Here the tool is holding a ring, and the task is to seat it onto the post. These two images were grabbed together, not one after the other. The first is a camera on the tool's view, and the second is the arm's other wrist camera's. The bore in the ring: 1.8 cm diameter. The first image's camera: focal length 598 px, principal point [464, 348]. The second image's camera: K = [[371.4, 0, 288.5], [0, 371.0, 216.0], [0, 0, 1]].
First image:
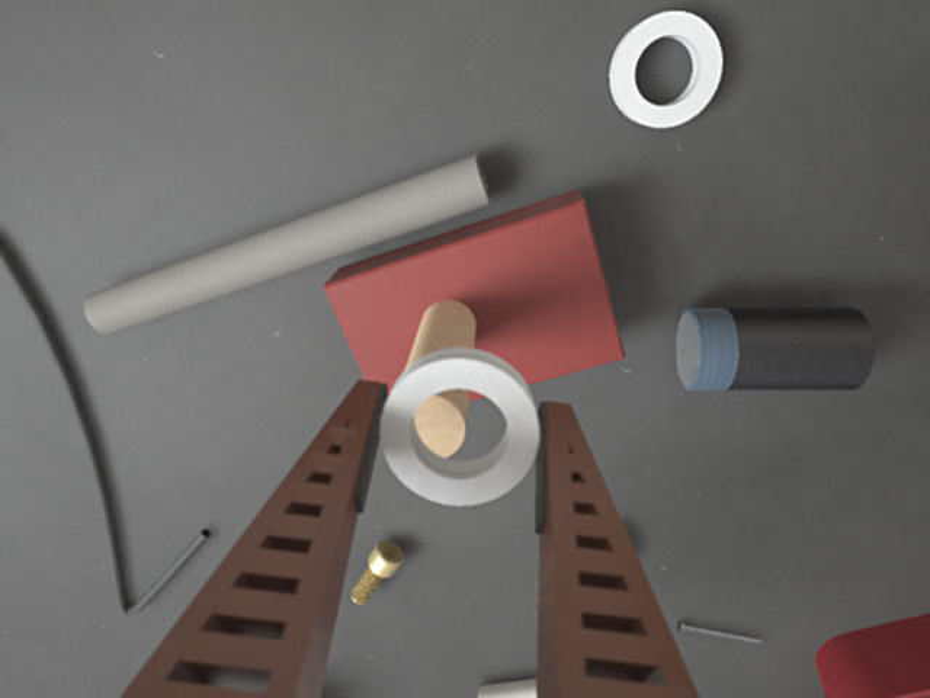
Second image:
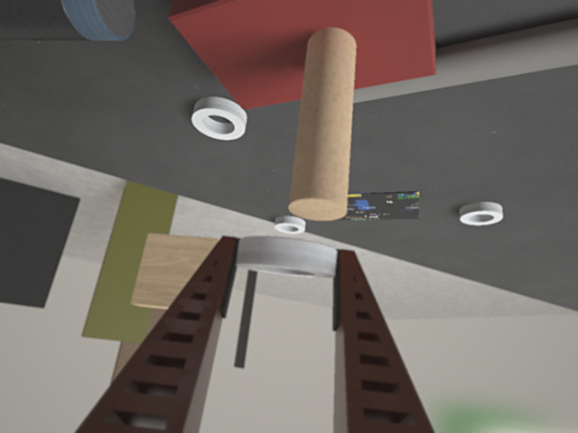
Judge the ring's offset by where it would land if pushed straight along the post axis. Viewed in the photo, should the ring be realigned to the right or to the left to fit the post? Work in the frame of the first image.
Left

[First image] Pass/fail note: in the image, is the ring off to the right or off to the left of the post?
Off to the right

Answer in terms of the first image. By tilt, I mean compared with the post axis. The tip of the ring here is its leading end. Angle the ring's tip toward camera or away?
toward

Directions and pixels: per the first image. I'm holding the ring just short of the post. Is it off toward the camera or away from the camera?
It's off toward the camera.
